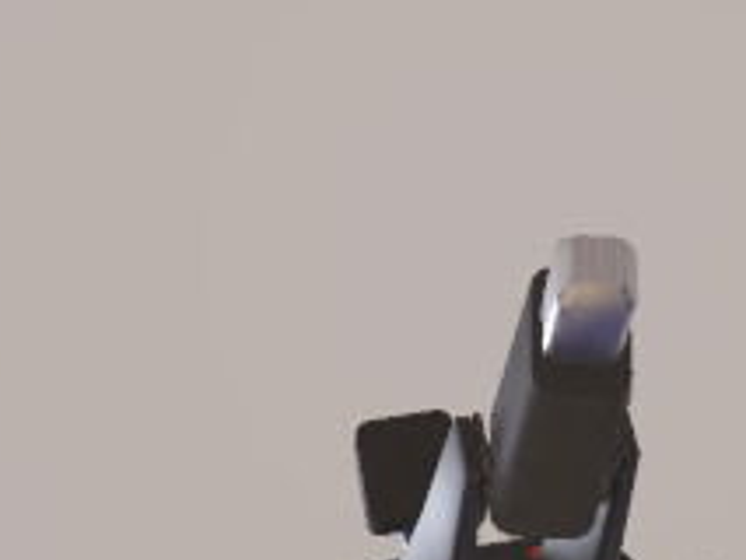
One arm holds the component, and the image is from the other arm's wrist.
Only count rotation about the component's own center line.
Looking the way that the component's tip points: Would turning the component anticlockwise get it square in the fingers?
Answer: no
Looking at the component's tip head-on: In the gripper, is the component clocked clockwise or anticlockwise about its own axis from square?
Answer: clockwise
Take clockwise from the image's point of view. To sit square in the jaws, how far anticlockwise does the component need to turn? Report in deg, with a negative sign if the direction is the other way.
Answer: 12
